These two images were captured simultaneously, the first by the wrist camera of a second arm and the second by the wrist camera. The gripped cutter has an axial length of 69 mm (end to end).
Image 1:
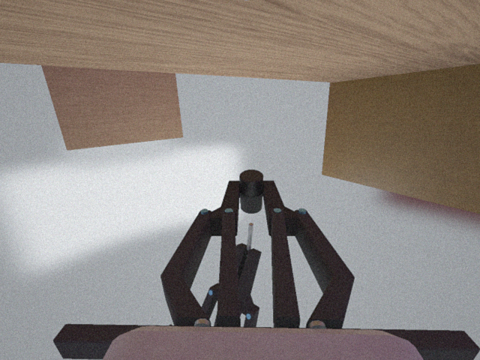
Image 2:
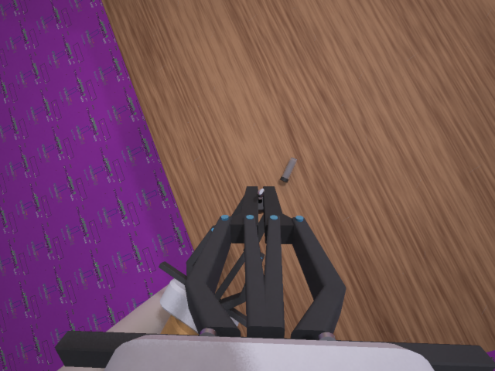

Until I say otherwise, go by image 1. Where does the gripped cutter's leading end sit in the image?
(251, 223)

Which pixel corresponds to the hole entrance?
(251, 206)

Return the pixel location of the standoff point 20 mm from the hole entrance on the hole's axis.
(251, 223)

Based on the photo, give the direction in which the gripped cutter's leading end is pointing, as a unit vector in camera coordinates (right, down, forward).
[0.06, -0.90, -0.42]

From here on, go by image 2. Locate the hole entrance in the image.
(259, 200)

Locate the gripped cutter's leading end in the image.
(259, 197)

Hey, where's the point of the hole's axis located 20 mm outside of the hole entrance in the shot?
(259, 197)

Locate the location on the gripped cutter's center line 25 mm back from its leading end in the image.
(260, 195)

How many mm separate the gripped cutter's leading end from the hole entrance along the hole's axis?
20.9 mm

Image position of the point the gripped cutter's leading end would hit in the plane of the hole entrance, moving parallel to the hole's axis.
(259, 201)

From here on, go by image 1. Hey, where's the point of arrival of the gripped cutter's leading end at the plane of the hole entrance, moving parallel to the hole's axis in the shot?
(251, 206)

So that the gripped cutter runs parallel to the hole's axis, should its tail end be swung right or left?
Right

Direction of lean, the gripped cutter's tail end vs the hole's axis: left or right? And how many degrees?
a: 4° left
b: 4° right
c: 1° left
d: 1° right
a

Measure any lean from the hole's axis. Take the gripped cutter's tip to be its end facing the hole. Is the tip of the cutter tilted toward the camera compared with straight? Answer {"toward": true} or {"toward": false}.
{"toward": false}

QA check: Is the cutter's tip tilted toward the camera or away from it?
The tip is tilted 8° away from the camera.
